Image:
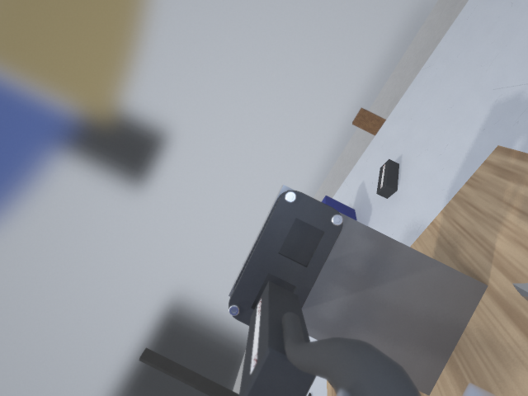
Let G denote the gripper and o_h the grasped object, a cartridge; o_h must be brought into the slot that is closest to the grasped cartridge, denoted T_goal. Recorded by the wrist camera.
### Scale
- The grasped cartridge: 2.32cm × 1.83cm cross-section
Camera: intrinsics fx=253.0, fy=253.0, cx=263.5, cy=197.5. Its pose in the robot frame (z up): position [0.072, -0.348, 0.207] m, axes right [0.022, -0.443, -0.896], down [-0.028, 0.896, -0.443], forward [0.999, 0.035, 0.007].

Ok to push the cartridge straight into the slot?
Yes. It's lined up and straight, so slide it straight in.

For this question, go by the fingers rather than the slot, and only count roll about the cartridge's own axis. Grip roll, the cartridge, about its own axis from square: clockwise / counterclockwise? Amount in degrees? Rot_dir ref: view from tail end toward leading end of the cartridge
0°

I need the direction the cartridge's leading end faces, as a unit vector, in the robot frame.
[1.00, 0.00, 0.00]

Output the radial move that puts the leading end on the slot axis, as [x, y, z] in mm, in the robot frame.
[0.0, 0.0, 0.0]

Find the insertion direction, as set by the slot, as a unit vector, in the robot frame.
[1.00, 0.00, 0.00]

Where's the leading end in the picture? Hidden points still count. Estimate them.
(274, 305)

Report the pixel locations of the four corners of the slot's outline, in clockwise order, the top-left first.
(268, 272), (297, 286), (279, 322), (250, 307)

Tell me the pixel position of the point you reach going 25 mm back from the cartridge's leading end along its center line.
(275, 329)

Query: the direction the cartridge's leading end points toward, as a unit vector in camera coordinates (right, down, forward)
[0.02, -0.03, 1.00]

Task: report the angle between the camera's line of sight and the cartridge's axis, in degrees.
25

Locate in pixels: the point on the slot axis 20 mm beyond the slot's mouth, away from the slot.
(274, 313)

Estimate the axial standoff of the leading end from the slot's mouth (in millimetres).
11

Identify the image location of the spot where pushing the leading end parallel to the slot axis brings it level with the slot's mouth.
(273, 297)
